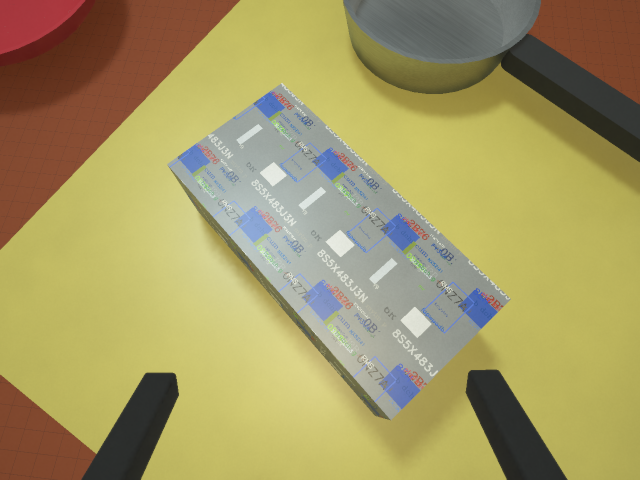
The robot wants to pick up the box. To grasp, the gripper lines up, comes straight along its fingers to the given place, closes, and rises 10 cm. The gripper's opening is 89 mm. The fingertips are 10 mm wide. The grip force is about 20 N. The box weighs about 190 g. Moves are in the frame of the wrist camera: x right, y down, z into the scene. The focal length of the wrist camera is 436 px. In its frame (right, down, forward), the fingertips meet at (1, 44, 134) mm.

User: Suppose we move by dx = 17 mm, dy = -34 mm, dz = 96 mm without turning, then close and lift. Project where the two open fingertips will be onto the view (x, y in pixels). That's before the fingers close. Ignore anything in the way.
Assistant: (268, 260) and (437, 259)

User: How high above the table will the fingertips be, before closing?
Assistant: 37 mm

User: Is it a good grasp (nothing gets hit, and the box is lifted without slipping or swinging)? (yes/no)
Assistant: no

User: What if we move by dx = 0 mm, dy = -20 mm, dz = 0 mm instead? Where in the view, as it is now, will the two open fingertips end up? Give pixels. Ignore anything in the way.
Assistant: (177, 321) and (466, 318)

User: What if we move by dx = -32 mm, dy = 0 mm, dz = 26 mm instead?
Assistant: (113, 361) and (356, 359)
